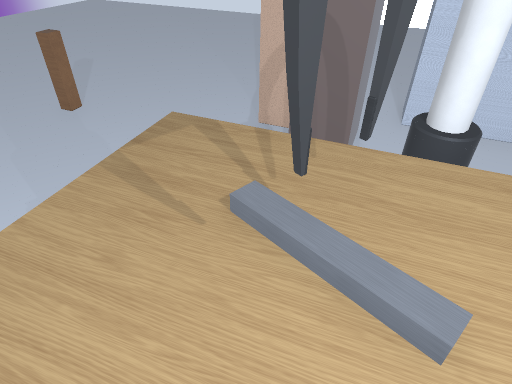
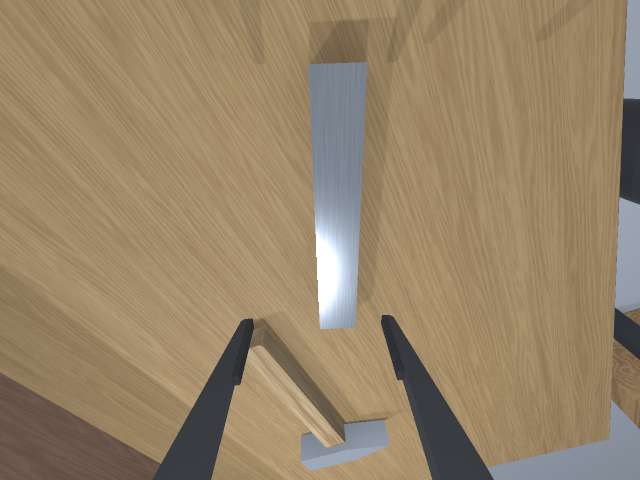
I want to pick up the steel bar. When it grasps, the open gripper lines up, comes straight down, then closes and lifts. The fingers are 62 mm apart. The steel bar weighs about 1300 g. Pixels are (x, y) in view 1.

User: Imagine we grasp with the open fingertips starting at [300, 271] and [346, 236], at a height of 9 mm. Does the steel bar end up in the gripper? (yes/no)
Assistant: yes
